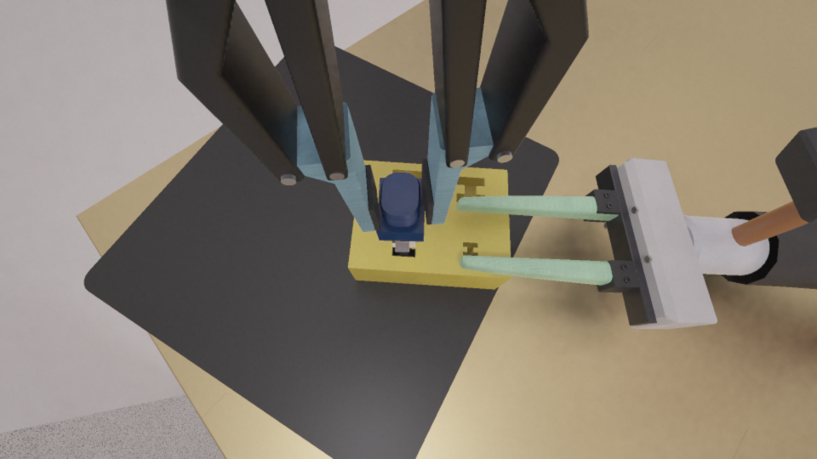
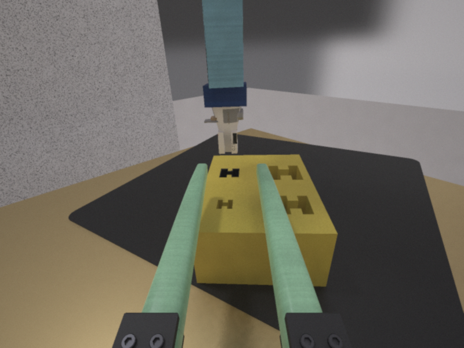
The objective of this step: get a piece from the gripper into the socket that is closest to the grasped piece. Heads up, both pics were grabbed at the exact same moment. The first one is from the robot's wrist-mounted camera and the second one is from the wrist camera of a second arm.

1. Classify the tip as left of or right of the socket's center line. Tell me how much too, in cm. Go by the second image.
0.0 cm

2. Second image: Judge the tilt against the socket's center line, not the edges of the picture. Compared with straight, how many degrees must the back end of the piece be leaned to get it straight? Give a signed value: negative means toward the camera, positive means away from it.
-3°

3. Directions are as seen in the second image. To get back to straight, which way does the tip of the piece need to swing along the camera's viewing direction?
Away from the camera

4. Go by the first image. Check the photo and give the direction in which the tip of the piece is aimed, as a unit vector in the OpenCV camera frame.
[0.02, 0.33, 0.94]

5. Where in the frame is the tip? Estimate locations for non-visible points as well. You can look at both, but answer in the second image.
[228, 150]

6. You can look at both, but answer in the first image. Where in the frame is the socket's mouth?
[404, 245]

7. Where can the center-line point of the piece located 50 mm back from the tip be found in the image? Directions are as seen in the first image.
[401, 204]

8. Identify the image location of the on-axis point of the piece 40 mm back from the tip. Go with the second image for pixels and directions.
[226, 98]

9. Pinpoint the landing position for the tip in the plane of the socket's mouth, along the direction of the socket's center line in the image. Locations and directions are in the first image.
[404, 245]

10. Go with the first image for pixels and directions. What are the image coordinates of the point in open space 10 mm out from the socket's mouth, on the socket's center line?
[404, 240]

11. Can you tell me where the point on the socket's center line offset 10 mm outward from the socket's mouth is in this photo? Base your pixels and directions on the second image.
[229, 161]

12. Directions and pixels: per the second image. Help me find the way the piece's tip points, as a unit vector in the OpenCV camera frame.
[0.04, 0.91, 0.42]

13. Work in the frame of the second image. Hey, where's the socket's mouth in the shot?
[229, 172]

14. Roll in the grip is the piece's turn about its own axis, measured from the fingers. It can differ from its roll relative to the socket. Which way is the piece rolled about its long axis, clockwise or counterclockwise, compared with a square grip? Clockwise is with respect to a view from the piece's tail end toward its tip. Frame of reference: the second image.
clockwise

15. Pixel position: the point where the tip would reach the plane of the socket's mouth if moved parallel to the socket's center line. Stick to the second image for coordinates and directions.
[229, 172]

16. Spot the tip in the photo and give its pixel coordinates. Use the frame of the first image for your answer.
[404, 236]

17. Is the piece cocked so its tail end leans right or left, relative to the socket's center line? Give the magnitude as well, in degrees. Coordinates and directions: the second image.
0°
